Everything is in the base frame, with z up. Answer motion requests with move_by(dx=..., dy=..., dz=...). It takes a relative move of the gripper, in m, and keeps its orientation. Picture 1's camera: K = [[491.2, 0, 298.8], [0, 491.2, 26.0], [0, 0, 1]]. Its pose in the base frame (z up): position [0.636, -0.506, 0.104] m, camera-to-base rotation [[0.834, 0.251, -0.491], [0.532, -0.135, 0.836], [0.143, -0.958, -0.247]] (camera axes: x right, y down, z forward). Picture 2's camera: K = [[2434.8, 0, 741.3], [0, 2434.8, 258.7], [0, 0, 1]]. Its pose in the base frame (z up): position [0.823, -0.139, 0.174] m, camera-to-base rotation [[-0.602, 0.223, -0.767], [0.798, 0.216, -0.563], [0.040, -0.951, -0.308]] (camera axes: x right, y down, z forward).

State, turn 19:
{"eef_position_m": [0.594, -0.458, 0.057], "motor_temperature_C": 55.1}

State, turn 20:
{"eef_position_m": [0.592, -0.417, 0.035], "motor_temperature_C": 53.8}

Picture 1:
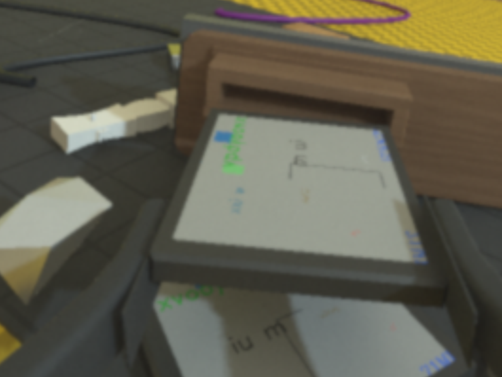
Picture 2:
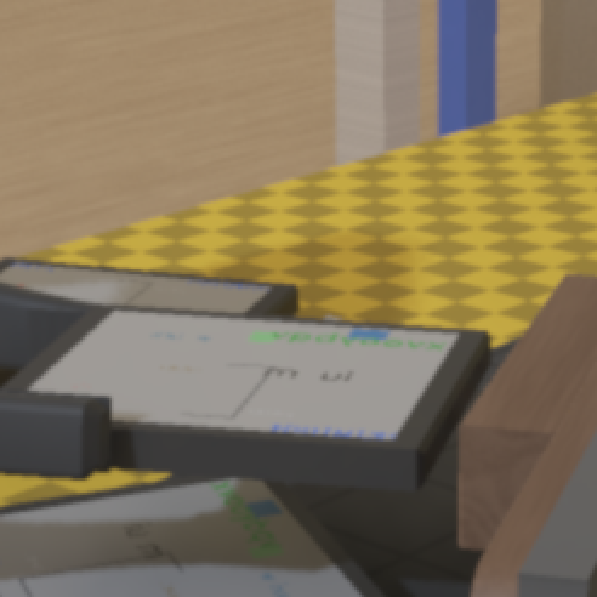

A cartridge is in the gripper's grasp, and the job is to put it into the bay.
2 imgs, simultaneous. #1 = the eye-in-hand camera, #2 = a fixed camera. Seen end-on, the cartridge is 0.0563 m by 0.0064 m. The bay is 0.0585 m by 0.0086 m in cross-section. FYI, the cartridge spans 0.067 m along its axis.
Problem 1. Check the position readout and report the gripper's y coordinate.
-0.417 m
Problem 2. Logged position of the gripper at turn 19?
[0.594, -0.458, 0.057]
